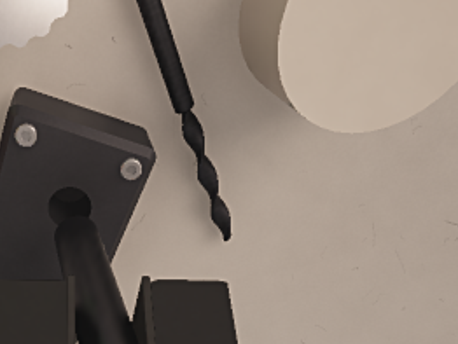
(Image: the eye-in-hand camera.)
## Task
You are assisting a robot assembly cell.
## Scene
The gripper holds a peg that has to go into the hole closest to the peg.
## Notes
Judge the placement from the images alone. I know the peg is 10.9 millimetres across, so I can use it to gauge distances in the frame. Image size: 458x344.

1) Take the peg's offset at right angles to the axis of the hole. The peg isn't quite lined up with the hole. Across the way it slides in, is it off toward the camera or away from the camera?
away
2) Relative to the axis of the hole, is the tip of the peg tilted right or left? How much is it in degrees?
left, 7.7 degrees
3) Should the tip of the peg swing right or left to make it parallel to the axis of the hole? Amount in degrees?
right, 7.7 degrees
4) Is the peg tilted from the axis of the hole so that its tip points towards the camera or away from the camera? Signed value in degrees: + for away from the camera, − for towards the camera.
-3.8
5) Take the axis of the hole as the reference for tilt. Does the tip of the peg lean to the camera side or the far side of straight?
It leans to the camera side, by 3.8°.
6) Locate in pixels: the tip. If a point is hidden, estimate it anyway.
x=75, y=235
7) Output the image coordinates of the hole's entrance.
x=69, y=208
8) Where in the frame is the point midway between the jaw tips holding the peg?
x=104, y=302
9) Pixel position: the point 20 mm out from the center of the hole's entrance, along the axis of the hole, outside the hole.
x=69, y=244
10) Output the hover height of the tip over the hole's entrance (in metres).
0.0090 m
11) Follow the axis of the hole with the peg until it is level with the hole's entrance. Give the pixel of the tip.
x=75, y=219
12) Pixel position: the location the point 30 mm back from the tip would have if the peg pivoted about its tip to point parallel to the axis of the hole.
x=77, y=302
